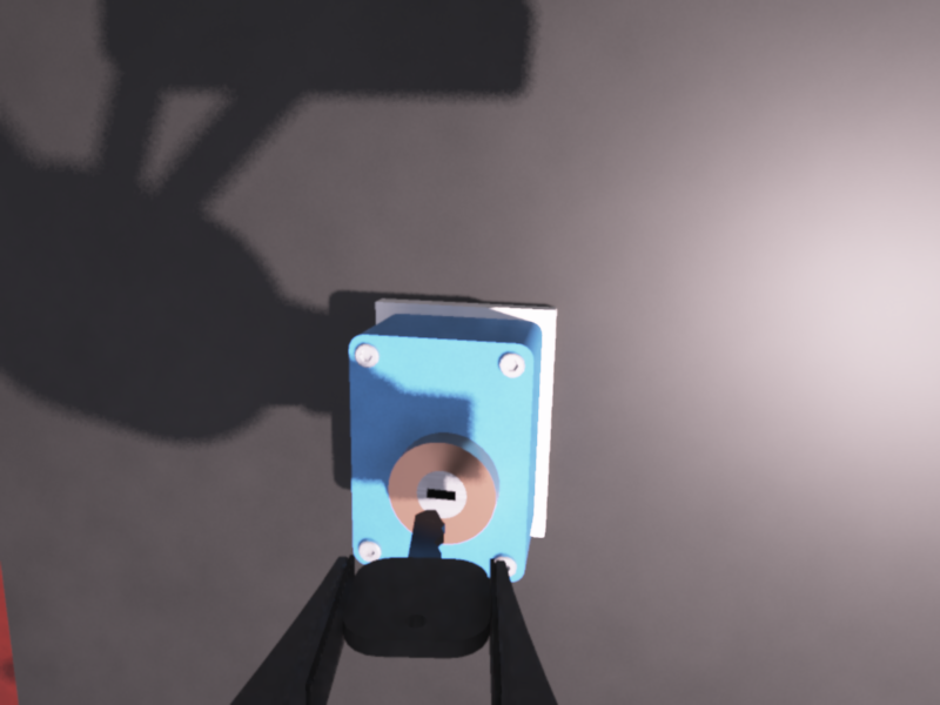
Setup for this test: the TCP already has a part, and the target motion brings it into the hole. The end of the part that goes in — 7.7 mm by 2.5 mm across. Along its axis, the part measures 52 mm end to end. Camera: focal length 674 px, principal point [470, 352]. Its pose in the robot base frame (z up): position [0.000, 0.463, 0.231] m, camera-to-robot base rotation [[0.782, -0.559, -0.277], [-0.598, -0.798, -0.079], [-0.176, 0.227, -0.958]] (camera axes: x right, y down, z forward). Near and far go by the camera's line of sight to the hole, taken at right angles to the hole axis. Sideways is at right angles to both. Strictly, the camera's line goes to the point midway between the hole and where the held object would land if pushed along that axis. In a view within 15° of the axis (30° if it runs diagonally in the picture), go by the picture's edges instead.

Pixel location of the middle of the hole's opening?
[441, 494]
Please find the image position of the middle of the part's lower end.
[431, 513]
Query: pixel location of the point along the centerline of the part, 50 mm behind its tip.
[414, 643]
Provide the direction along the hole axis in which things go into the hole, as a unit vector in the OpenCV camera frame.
[0.18, -0.23, 0.96]
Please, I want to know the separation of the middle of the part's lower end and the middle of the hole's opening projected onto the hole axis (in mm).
11.7 mm
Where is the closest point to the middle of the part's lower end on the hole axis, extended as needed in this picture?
[431, 514]
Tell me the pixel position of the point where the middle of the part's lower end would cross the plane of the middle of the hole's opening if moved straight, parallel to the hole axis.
[441, 494]
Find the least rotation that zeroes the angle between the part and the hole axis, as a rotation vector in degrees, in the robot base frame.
[-6, -7, 0]
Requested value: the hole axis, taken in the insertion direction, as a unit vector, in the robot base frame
[0.00, 0.00, -1.00]
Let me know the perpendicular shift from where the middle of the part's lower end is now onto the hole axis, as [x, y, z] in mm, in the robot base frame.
[-0.1, -0.1, 0.0]
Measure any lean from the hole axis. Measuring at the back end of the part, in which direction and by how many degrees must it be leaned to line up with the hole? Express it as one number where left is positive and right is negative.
+9.0°
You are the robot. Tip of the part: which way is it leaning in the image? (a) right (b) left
b
